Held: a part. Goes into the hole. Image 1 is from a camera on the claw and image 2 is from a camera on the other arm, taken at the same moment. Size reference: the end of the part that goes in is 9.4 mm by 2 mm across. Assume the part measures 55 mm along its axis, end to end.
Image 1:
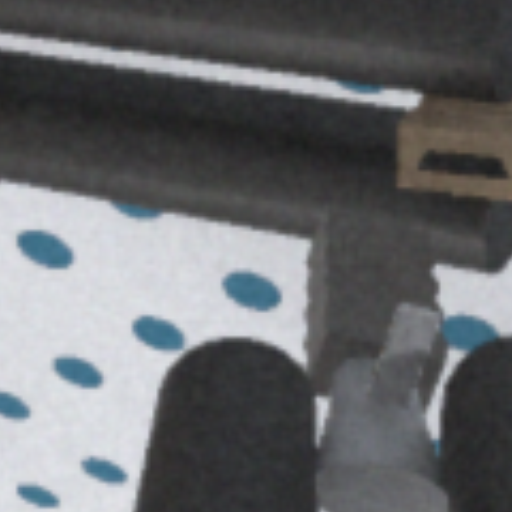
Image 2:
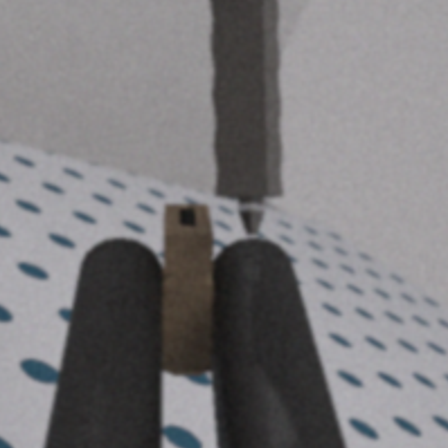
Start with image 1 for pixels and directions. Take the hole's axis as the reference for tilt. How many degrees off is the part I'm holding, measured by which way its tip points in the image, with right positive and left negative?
-19°

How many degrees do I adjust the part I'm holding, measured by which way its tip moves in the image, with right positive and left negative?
19°

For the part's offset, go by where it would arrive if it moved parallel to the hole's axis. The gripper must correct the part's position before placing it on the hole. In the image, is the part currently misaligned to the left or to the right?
To the left

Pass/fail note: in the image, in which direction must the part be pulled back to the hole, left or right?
Right

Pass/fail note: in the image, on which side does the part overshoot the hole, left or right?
Left

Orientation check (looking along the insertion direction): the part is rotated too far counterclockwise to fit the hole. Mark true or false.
False

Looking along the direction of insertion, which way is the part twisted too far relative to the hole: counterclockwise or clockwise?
clockwise

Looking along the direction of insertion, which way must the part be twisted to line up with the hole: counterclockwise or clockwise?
counterclockwise

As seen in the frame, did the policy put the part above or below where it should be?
Below
